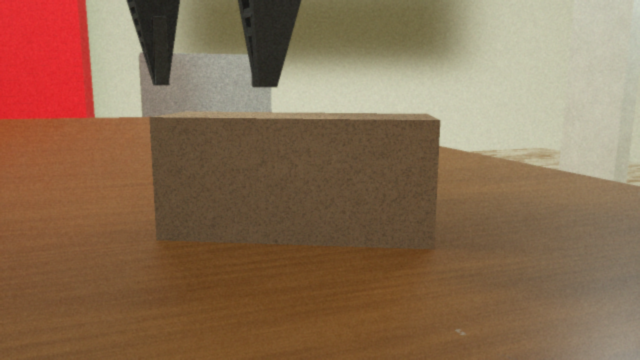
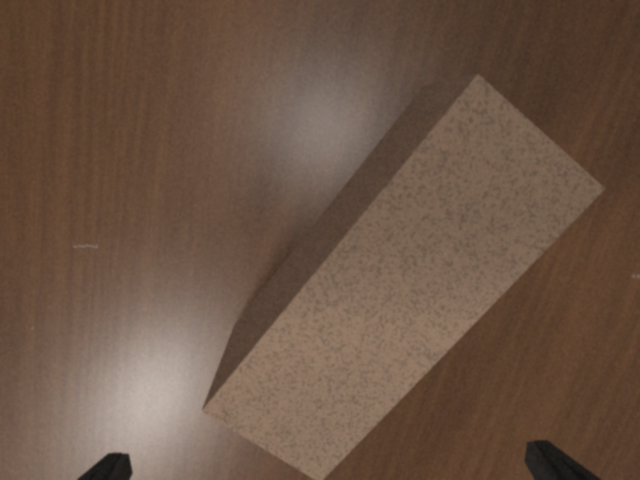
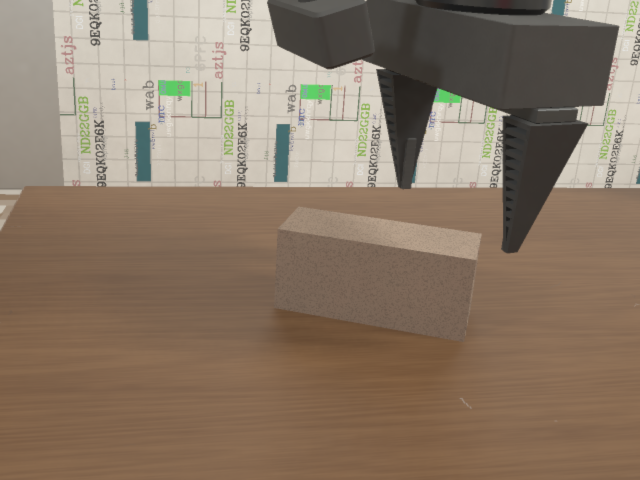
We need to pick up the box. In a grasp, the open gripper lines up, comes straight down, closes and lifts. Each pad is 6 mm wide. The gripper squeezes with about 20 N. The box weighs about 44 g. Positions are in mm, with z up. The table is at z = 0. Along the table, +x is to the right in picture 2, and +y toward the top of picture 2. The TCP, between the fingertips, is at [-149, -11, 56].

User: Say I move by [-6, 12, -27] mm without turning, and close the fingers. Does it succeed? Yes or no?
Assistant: Yes

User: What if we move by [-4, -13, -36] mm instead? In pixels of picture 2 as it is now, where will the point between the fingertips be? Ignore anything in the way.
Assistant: [313, 402]

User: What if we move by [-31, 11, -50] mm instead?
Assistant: [232, 316]

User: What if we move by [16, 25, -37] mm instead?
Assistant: [379, 291]
